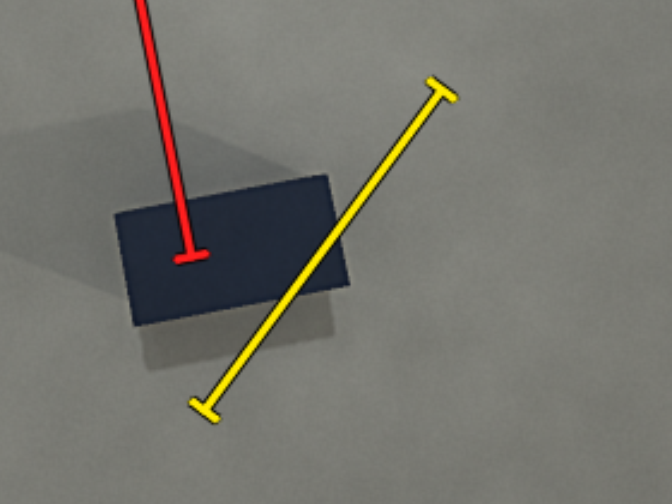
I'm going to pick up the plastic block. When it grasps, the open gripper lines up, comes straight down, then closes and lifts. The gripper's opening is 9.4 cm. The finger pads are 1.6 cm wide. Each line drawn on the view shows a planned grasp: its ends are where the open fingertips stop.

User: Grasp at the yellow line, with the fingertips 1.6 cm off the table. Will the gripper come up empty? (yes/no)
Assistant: yes
